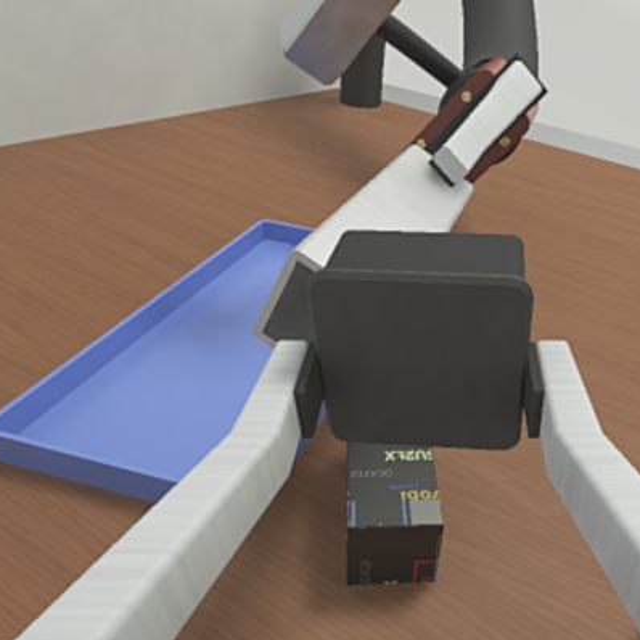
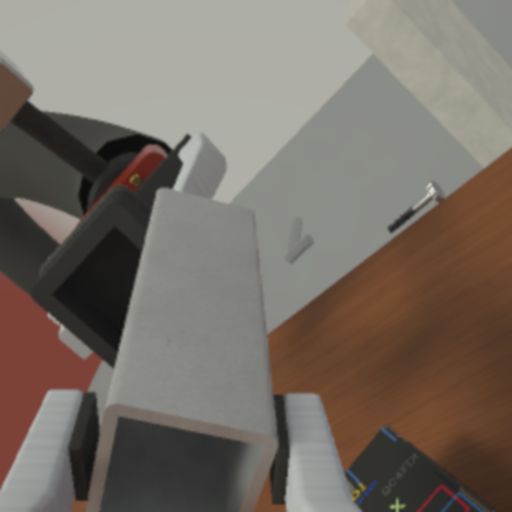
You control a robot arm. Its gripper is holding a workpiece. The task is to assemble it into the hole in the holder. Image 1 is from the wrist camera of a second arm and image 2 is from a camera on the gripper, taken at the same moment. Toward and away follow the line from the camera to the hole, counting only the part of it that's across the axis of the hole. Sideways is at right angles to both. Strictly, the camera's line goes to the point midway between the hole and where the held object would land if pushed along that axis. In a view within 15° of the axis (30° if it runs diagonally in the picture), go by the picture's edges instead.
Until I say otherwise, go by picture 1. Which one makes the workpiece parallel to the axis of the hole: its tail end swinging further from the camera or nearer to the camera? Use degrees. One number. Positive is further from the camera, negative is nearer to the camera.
-1.0

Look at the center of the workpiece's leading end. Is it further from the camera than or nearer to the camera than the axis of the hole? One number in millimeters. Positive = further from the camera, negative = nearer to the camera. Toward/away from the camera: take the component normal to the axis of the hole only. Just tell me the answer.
16

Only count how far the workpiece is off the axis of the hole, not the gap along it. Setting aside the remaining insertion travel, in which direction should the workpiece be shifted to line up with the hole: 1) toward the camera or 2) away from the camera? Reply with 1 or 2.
1

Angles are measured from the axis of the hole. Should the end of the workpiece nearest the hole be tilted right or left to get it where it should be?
right

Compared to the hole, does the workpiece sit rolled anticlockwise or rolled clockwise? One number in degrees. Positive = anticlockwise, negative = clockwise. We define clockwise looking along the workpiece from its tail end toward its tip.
31.5

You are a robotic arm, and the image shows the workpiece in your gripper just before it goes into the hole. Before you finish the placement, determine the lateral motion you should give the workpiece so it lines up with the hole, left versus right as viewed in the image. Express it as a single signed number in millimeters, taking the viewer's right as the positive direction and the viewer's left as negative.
+25 mm

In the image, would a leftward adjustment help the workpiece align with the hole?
No

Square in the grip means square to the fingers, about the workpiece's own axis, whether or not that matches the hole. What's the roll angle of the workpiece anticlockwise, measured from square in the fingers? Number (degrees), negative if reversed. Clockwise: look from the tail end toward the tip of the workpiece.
-13.2

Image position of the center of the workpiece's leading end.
(321,325)

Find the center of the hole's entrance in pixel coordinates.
(432,313)

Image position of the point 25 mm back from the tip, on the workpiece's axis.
(353,285)

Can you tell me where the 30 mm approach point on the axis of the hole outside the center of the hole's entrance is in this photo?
(443,258)

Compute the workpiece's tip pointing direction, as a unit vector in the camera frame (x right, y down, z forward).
[-0.20, 0.54, -0.81]

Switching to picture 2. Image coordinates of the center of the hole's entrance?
(119,294)

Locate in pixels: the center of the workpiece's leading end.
(196,246)

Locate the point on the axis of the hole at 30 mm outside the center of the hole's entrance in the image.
(110,327)

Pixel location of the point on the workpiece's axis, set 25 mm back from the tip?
(193,280)

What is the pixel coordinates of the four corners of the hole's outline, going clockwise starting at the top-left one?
(114,225), (186,294), (123,357), (51,294)

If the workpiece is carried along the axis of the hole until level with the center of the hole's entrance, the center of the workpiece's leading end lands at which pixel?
(196,244)

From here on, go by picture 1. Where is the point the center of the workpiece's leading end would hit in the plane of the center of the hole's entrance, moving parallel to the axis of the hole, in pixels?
(319,330)
